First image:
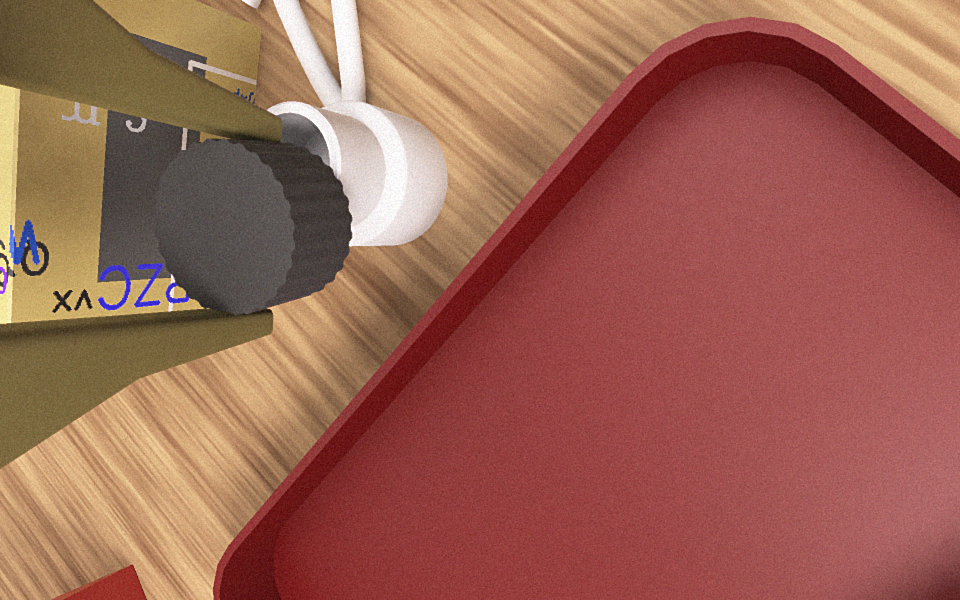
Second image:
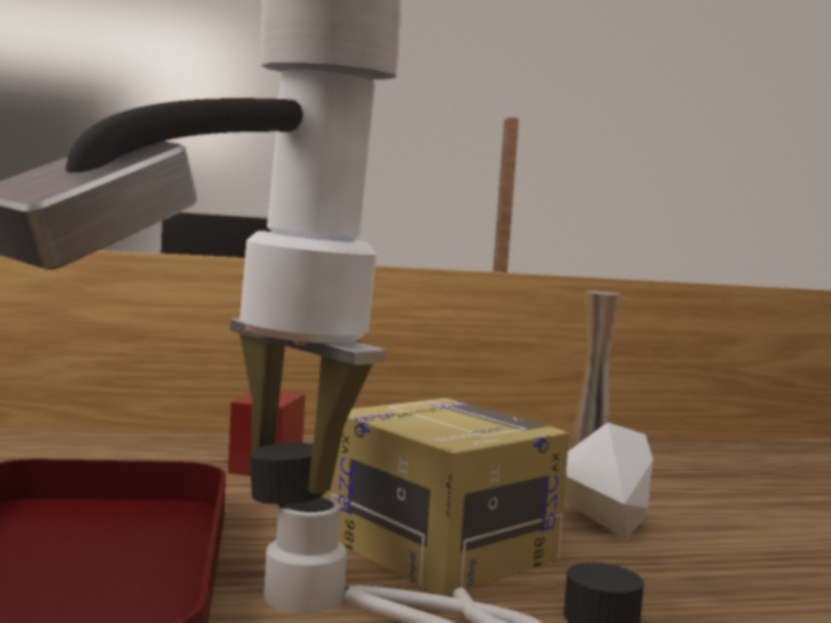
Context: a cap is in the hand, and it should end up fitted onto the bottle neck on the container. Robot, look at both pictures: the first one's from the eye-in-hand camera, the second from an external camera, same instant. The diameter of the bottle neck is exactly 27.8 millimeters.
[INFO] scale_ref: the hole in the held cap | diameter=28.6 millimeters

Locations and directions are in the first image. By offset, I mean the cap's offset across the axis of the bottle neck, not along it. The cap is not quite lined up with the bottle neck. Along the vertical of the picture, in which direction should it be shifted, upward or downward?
Upward
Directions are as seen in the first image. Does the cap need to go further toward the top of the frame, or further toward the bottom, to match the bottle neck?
Further toward the top
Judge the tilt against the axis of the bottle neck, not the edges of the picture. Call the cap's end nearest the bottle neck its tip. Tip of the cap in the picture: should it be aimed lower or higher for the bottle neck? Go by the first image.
lower
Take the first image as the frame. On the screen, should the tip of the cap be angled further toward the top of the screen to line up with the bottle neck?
No
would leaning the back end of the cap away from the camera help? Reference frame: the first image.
yes
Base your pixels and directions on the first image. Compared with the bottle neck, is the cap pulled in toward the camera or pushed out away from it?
Pulled in
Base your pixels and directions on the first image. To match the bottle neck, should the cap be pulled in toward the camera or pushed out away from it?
Pushed out
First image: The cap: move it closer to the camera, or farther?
Farther
